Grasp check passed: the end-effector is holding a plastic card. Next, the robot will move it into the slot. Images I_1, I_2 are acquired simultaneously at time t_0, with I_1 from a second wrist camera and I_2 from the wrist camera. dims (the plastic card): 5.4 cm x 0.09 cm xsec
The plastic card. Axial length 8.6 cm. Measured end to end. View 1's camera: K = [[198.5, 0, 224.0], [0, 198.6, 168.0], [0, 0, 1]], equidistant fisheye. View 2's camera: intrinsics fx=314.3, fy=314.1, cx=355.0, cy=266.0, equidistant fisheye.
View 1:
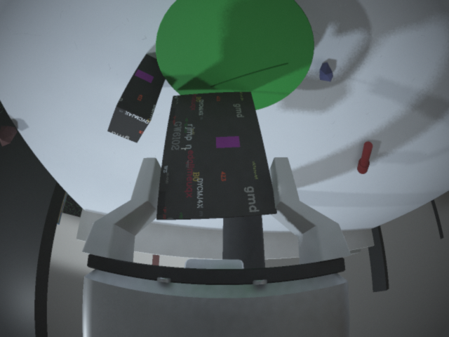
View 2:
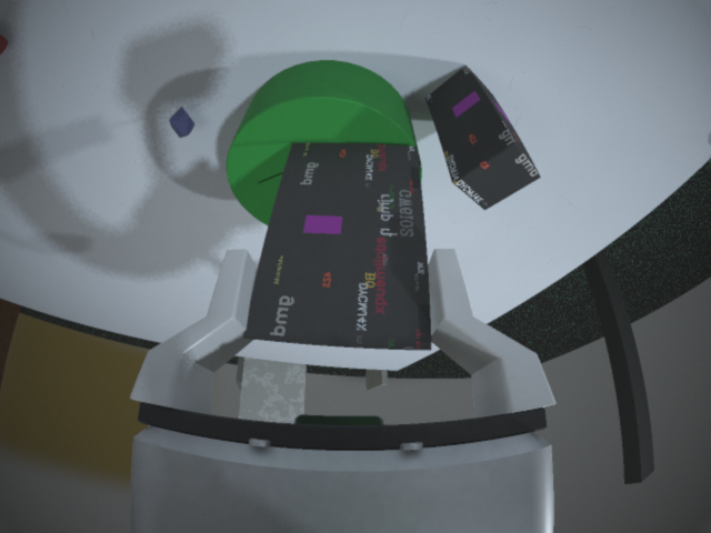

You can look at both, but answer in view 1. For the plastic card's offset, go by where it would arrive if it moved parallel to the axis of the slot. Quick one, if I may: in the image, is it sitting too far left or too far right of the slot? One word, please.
left

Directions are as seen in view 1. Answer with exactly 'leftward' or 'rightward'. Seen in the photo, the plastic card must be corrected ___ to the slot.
rightward

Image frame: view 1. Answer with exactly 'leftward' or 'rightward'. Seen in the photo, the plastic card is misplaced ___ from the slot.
leftward

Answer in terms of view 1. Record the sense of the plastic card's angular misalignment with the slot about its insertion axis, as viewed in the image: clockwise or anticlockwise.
clockwise

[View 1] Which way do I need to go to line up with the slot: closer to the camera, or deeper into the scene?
Closer to the camera.

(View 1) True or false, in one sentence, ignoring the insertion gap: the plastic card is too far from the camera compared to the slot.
True, it is too far from the camera.

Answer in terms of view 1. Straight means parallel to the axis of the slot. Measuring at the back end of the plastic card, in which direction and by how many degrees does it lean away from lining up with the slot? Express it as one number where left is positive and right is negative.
-3.5°

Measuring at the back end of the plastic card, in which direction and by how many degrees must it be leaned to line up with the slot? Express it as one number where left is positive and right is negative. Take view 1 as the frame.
+3.5°
